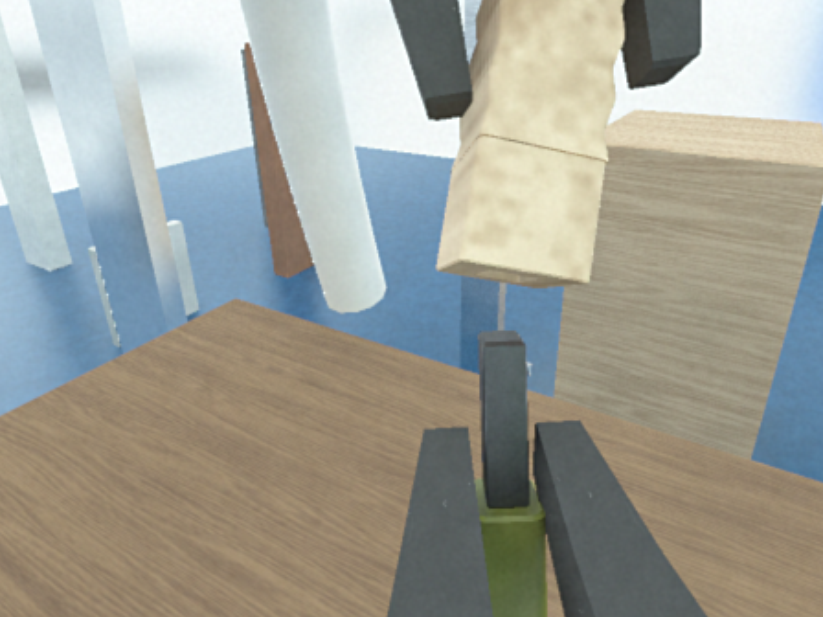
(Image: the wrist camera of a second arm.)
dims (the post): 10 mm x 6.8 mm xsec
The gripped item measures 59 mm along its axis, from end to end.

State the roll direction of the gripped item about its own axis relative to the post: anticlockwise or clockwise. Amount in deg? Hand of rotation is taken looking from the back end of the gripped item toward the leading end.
anticlockwise, 9 degrees

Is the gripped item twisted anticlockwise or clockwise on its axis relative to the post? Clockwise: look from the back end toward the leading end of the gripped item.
anticlockwise

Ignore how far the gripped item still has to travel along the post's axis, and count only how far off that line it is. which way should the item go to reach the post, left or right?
left

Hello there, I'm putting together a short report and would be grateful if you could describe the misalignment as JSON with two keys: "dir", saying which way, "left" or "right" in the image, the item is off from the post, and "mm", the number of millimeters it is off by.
{"dir": "right", "mm": 0.9}

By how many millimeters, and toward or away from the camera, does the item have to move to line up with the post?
4.1 mm away from the camera.

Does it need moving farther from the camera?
Yes.

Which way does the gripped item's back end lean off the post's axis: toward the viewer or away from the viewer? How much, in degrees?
away, 11 degrees

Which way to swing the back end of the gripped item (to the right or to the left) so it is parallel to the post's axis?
left

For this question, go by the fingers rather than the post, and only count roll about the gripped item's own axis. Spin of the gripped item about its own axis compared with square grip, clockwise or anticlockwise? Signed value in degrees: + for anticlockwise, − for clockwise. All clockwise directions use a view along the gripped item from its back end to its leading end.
12

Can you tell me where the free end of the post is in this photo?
(500, 335)

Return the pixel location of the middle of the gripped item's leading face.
(505, 276)

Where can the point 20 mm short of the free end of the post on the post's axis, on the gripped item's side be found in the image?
(497, 211)

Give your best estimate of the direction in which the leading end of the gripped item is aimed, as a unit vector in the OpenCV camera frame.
[-0.16, 0.98, -0.09]

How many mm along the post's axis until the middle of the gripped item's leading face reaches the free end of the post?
10.0 mm

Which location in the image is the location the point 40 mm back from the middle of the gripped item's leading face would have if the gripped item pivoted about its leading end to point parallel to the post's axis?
(498, 6)

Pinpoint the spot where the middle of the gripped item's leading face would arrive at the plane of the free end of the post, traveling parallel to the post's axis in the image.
(506, 340)

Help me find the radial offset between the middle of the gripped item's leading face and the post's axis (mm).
4.2 mm
